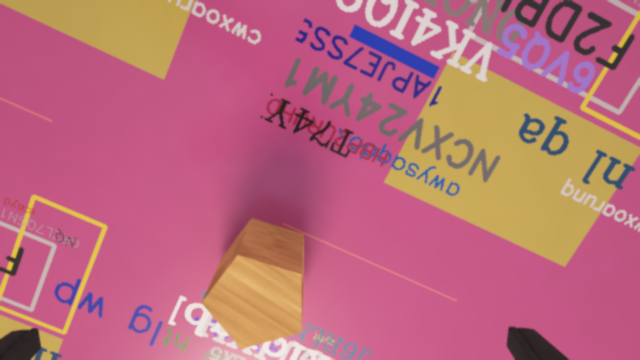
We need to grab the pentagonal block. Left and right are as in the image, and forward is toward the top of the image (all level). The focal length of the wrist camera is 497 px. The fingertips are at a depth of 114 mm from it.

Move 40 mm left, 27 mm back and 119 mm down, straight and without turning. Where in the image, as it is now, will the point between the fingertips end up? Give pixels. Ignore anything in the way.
(211, 243)

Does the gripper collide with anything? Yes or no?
Yes

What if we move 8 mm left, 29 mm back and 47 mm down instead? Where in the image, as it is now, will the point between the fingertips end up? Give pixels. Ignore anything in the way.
(263, 334)

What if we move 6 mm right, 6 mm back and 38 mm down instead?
(303, 284)
